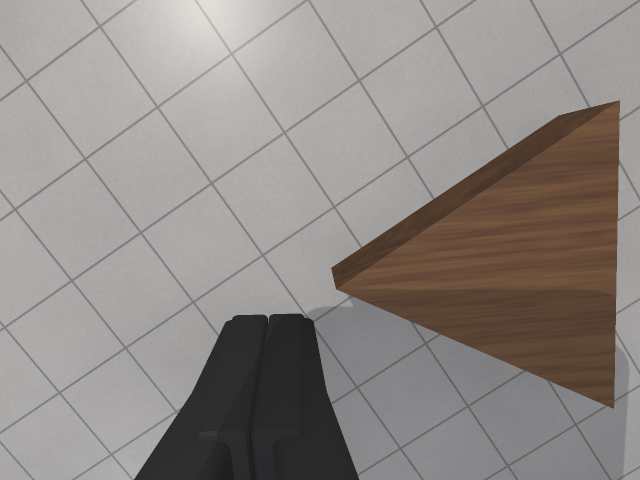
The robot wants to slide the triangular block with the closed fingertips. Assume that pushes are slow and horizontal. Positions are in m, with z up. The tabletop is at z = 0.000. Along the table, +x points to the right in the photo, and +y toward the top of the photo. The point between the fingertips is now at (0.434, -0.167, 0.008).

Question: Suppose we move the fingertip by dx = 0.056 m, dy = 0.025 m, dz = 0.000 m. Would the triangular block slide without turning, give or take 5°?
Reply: No.
